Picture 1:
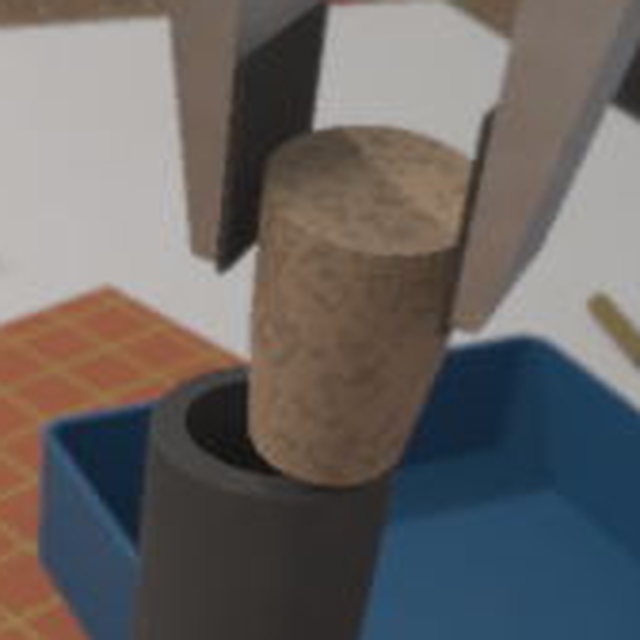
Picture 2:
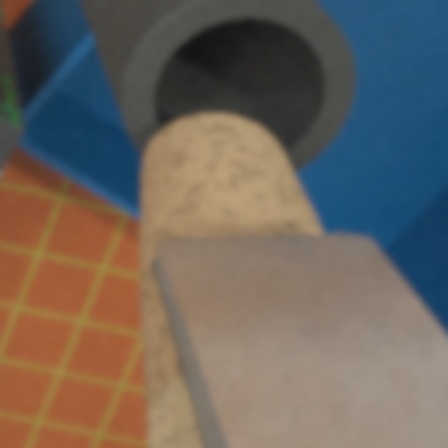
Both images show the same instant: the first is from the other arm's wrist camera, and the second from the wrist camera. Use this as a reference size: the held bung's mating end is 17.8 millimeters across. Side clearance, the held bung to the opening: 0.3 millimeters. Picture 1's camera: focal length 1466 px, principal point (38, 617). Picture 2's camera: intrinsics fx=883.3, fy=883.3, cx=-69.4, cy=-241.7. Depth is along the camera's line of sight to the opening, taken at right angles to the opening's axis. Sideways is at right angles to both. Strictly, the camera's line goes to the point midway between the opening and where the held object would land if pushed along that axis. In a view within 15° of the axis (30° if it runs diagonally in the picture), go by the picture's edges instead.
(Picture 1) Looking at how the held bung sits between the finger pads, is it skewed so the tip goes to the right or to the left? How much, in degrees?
Left, 5°
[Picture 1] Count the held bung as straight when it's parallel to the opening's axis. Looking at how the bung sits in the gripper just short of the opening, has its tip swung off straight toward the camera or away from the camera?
Its tip has swung 10° away from the camera.
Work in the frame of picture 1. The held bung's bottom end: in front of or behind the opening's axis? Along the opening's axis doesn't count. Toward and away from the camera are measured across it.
In front
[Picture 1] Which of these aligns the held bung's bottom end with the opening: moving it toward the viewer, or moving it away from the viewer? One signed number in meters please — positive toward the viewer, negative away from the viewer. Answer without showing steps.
-0.0055
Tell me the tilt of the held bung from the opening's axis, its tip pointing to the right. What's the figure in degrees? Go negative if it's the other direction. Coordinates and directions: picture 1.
-1
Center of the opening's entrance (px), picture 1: (275, 426)
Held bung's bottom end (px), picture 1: (325, 432)
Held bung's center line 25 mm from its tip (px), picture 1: (374, 208)
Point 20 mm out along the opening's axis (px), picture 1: (303, 241)
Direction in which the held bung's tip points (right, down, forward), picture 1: [-0.01, 0.65, 0.76]
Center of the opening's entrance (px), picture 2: (239, 94)
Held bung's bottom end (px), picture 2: (213, 170)
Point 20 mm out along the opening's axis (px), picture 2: (324, 241)
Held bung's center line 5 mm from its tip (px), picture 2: (222, 208)
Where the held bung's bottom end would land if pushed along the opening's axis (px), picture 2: (203, 147)
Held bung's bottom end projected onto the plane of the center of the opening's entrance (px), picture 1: (320, 462)
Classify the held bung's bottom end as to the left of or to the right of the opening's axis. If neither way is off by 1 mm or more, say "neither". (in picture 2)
Left
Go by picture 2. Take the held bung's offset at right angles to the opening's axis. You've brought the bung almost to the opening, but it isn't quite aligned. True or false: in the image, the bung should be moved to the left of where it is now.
False
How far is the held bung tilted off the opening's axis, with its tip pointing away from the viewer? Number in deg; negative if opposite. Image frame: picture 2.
0
